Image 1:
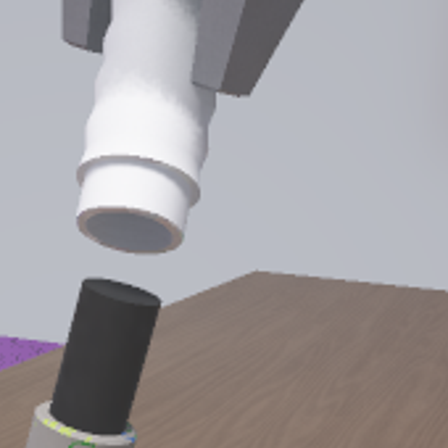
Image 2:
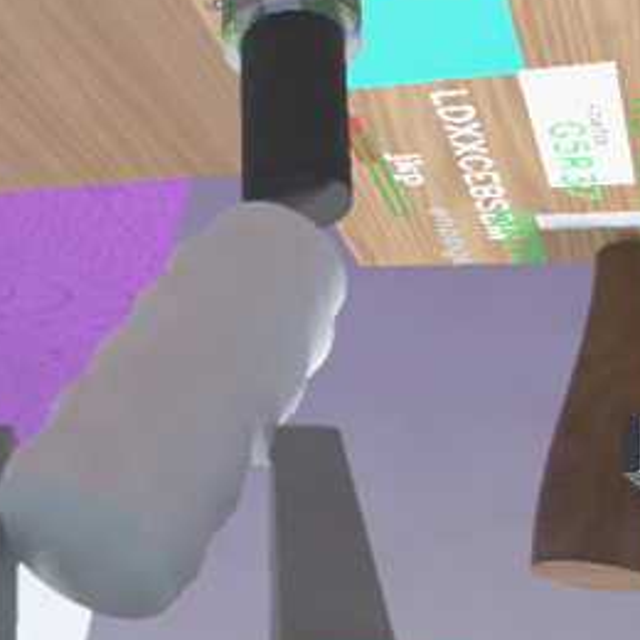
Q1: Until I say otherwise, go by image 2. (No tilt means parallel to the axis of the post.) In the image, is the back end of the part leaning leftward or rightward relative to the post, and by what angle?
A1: Leftward, 23°
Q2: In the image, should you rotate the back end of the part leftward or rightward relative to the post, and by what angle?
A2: Rightward, 23°
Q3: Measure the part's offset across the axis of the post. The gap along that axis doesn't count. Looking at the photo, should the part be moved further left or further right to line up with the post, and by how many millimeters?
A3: Further right, 3.0 mm
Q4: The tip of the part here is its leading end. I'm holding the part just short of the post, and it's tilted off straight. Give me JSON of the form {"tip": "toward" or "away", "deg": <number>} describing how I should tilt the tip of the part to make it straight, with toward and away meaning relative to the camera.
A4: {"tip": "toward", "deg": 26}
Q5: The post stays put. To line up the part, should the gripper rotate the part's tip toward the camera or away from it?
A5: Rotate the tip 26° toward the camera.
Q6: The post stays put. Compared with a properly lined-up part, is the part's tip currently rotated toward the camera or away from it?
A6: The tip is rotated 26° away from the camera.
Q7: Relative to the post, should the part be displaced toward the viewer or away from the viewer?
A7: Away from the viewer
